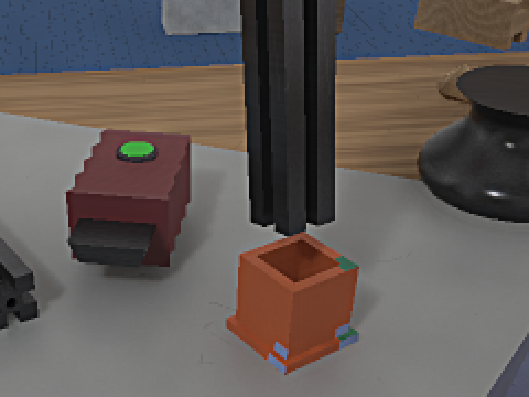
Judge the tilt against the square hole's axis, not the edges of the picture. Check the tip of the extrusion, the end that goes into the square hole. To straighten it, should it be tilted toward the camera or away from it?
Away from it
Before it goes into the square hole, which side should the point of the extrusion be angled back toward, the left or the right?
It should be angled back toward the left.
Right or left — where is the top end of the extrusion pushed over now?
It is pushed over to the left.
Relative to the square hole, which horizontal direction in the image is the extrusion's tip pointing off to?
Right
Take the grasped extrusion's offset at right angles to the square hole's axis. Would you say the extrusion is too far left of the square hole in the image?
Yes
